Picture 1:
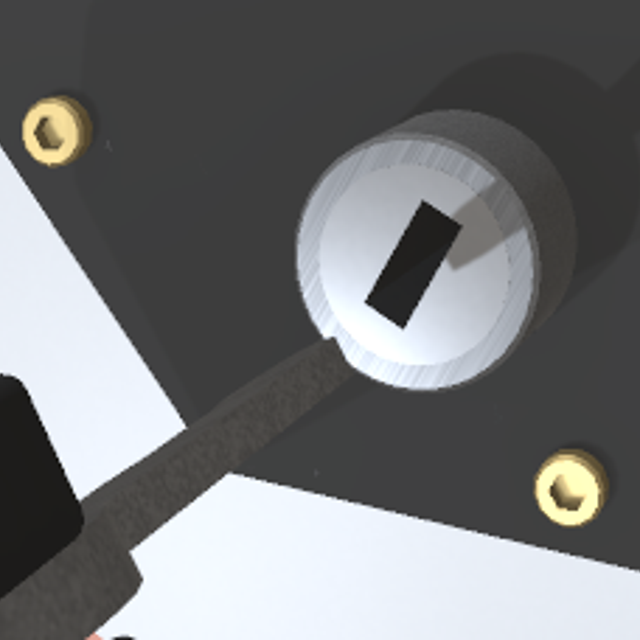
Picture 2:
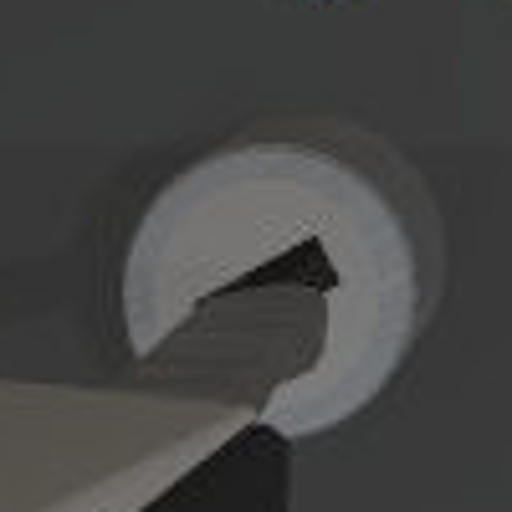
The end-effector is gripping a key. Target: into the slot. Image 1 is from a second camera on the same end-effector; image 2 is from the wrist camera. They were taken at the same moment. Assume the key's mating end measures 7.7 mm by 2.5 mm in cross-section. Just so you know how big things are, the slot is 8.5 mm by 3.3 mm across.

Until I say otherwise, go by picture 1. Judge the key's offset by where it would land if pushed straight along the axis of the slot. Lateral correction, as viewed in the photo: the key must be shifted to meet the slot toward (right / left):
Right
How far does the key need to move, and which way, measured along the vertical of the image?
3.9 mm toward the top
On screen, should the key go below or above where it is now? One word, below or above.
above
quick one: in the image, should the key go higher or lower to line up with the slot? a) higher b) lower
a
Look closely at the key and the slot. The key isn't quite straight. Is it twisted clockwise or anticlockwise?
clockwise
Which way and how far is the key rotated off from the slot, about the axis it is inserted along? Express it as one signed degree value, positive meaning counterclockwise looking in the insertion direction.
-30.1°
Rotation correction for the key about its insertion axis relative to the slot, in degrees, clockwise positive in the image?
-30.1
